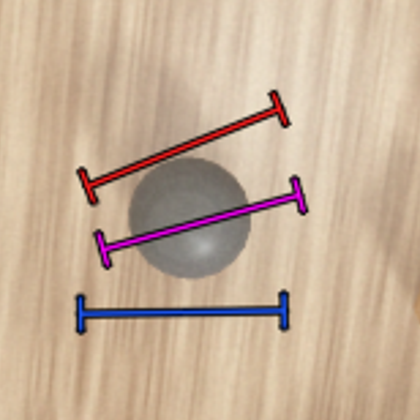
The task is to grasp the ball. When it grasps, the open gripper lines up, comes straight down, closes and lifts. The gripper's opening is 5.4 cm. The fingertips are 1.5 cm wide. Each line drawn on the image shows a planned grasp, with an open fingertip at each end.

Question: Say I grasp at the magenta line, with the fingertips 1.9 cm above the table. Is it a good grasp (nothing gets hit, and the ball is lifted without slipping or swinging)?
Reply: Yes.
